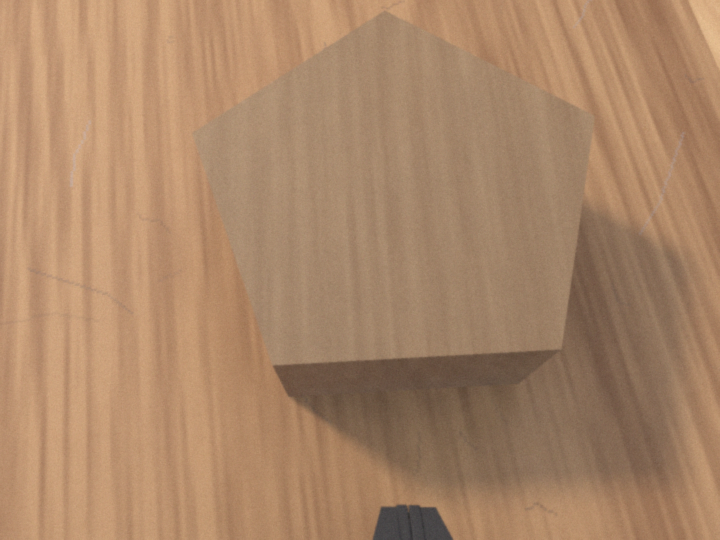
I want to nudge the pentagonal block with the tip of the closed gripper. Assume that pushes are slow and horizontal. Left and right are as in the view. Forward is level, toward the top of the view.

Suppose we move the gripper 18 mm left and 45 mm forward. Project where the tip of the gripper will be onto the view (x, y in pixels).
(315, 293)

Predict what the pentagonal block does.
It slides, and turns clockwise by about 20° (seen from above).

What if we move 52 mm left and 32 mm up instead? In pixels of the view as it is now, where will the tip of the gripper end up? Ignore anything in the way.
(25, 536)

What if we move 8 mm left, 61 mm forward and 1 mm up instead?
(361, 222)

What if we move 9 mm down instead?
(403, 530)

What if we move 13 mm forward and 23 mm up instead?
(416, 441)
